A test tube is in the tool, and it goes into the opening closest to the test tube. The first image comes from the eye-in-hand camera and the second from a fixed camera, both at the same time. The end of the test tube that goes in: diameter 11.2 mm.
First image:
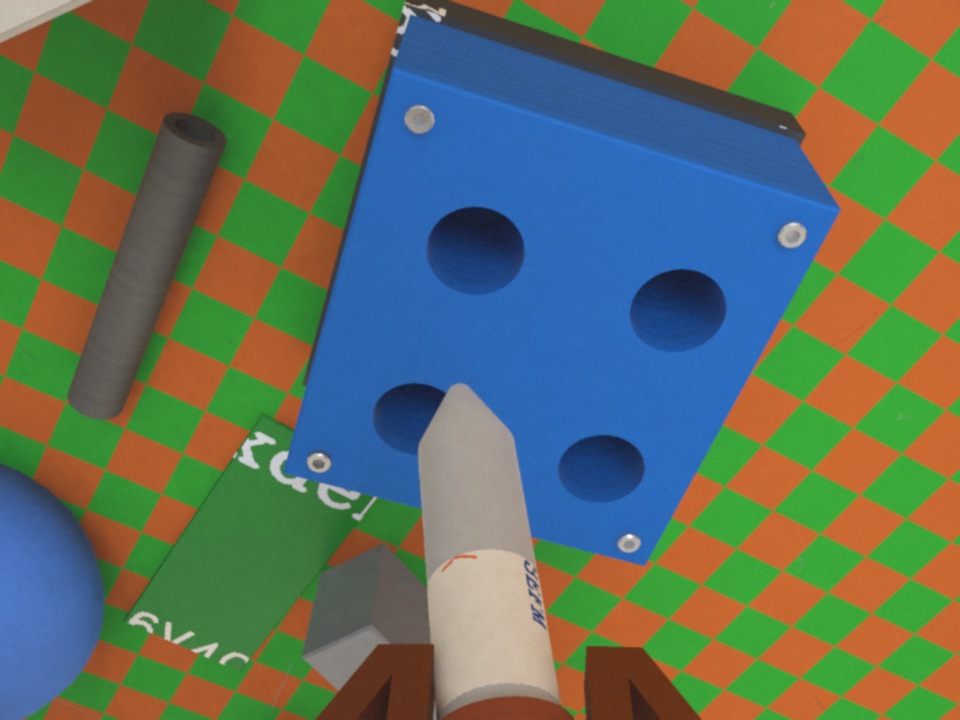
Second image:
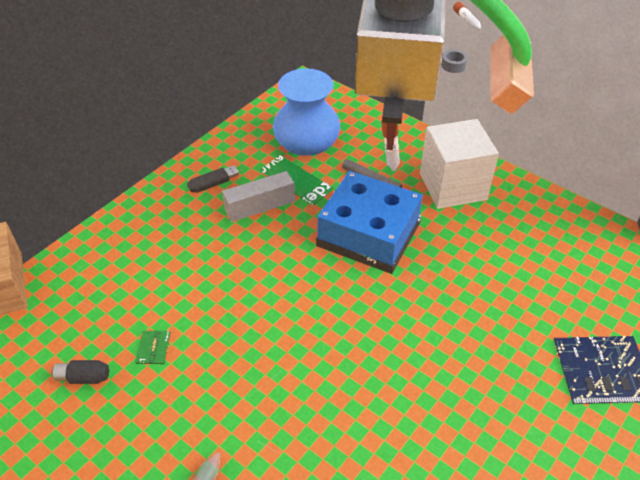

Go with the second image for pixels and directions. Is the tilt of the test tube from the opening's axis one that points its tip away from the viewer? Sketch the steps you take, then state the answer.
If it were straight, the test tube would be seen about 48° from end-on
It's seen about 41° from end-on
Its back end leans 48 - 41 = 7° toward the viewer, so its tip points away from the viewer
So: yes
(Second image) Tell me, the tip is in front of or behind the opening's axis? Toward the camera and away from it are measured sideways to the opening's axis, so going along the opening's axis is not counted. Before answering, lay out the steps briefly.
The second image: tip at (393, 169), opening at (391, 199)
The first image: tip at (459, 392), opening at (475, 251)
Let g be the gap along the axis, d the offset away from the second image's camera, and s the offset to the right in the second image
s ≈ -0.7 mm
In the second image it looks 26.6 mm out along the axis: 0.71 g + 0.7 d = 26.6
In the first image it looks -0.8 mm across the axis (right is positive): -1.0 d - 0.08 s = -0.8
Solving: g = 36.6 mm, d = 0.9 mm
So: behind
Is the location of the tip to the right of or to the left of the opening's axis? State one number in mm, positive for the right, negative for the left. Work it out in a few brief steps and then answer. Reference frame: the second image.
Tip at (393, 169), opening at (391, 199)
Gap along the axis ≈ 36.6 mm
Pushed straight in, it lands at (390, 198)
Its miss has a component of 0.8 px to the left
Scale that way ≈ 1.09 px/mm
Offset = 0.8 / 1.09 = 0.7 mm
So: -0.7
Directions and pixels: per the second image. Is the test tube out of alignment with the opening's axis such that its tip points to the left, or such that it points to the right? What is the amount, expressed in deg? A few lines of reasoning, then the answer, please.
Tip at (393, 169)
20 mm back along its center line: (392, 154)
If it were straight, that would be at (395, 152)
The difference has a component of 3.0 px to the left
At about 1.16 px/mm, that's 3.0 / 1.16 = 2.6 mm
Its back end leans asin(2.6 / 20) = 7° that way, so its tip points to the right
So: right, 7°
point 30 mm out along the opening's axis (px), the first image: (468, 357)
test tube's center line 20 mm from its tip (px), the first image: (474, 515)
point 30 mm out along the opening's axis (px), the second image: (394, 175)
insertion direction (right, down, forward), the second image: [0.00, 0.67, 0.75]
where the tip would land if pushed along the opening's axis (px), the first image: (469, 256)
